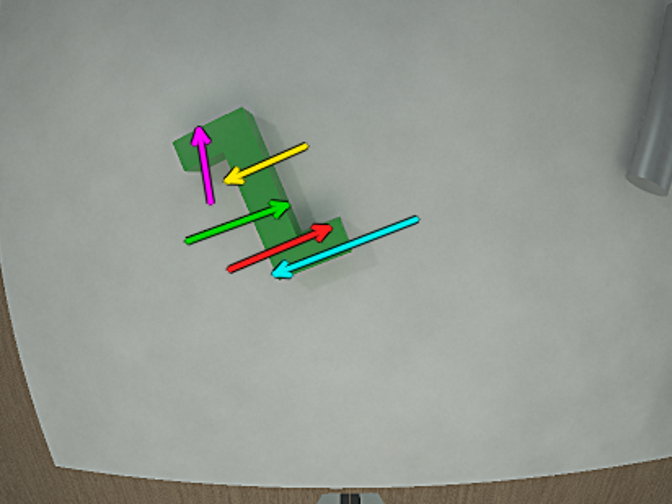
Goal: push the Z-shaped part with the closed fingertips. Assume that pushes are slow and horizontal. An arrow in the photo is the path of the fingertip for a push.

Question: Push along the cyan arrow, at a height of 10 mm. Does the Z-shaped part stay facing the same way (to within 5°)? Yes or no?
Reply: No
